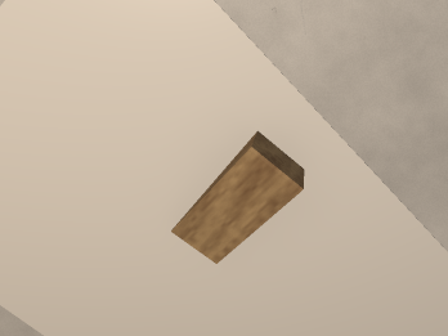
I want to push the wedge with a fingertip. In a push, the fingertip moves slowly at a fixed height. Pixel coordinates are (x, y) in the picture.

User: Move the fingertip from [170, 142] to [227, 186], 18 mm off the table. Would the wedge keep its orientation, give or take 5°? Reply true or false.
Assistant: true
